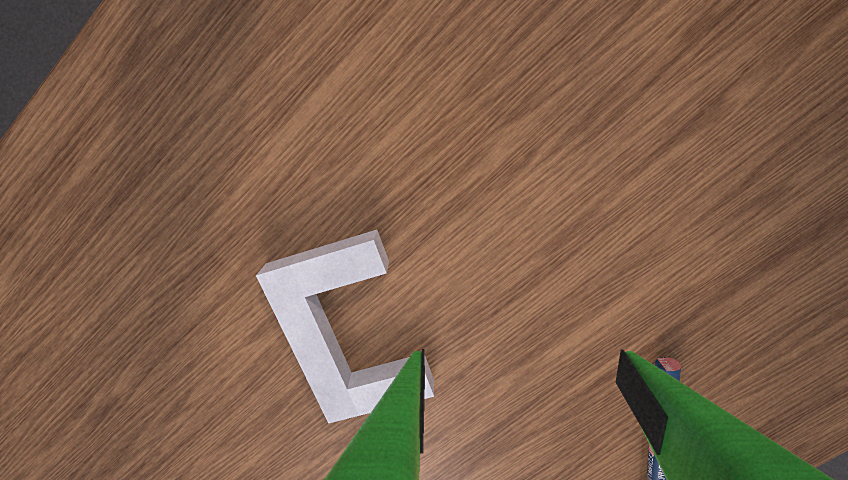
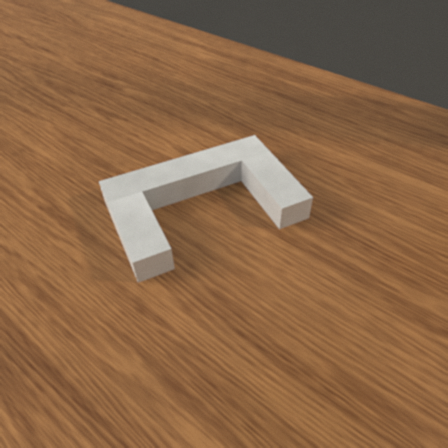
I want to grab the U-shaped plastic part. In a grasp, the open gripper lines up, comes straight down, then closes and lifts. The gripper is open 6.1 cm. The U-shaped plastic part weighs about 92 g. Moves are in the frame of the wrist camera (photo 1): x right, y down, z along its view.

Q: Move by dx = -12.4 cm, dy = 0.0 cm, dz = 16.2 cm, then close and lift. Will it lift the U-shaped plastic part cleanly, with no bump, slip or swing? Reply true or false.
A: true
